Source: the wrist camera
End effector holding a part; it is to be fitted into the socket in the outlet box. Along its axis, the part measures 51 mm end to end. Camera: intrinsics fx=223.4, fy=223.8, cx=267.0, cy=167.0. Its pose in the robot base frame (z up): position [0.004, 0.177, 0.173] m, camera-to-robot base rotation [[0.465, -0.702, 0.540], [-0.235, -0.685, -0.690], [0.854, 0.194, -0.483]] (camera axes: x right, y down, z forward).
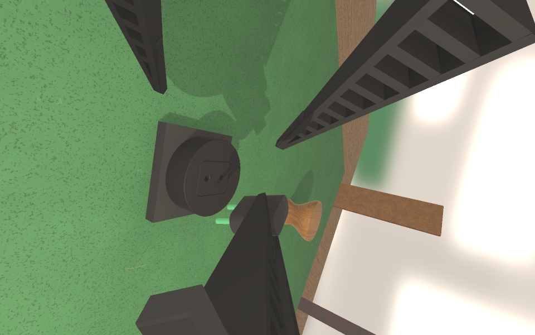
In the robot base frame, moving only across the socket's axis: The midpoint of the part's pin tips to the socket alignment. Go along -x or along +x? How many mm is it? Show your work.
Move down in the image ≈ -26.4 mm, along [-0.90, -0.44, 0.00]
Move farther from the camera ≈ 5.6 mm, along [0.44, -0.90, 0.00]
x: -26.4 × -0.9 + 5.6 × 0.44 = 26.2 mm
Answer: +x, 26.2 mm

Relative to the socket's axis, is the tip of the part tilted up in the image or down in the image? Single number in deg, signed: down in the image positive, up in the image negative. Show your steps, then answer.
Tip at (222, 213)
50 mm back along its center line: (280, 214)
If it were straight, that would be at (275, 234)
The difference has a component of 20.5 px up in the image
At about 1.42 px/mm, that's 20.5 / 1.42 = 14.4 mm
Its tail end leans asin(14.4 / 50) = 17° that way, so its tip points down in the image
Answer: 17

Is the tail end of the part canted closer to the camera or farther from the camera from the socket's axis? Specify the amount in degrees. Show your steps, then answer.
If it were straight, the part would be seen about 54° from end-on
It's seen about 56° from end-on
Its tail end leans 56 - 54 = 2° farther from the camera, so its tip points closer to the camera
Answer: farther, 2°

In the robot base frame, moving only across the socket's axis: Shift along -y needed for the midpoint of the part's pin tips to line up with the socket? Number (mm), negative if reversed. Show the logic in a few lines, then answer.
Move down in the image ≈ -26.4 mm, along [-0.90, -0.44, 0.00]
Move farther from the camera ≈ 5.6 mm, along [0.44, -0.90, 0.00]
y: -26.4 × -0.44 + 5.6 × -0.9 = 6.6 mm
Answer: -6.6

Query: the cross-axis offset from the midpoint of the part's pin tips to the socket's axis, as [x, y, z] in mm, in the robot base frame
[26.2, 6.5, 0.0]

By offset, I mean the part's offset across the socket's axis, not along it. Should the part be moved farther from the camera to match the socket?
Yes

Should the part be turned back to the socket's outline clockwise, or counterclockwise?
clockwise

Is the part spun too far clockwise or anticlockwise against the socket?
anticlockwise

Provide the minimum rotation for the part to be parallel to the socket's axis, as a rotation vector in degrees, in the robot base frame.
[6, -16, 0]
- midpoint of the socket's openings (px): (214, 178)
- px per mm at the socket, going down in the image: 1.1
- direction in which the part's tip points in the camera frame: [-0.92, 0.07, 0.38]
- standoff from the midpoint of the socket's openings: 26.2 mm
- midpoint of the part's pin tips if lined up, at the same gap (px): (237, 184)
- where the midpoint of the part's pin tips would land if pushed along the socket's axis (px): (200, 204)
